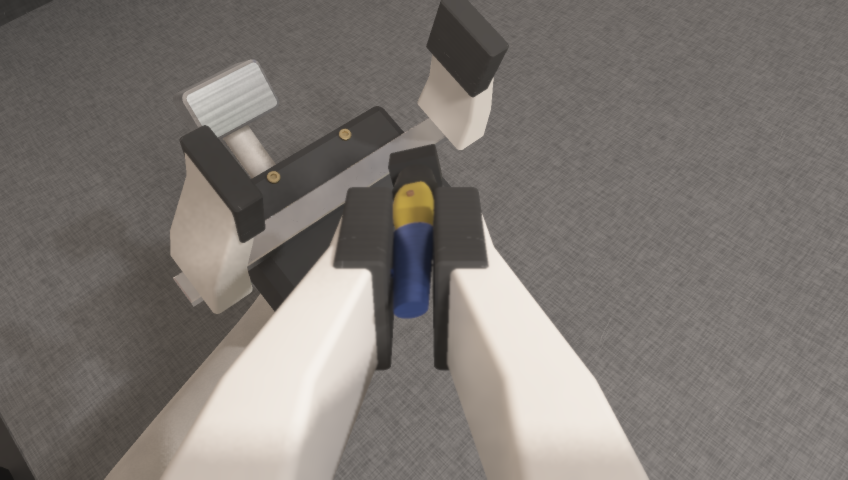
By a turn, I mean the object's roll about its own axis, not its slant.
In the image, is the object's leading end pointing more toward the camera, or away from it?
Away
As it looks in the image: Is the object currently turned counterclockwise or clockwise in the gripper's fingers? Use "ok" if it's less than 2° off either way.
Counterclockwise
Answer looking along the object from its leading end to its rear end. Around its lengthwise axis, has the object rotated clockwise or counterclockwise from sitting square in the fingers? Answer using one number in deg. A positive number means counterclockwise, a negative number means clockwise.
-13
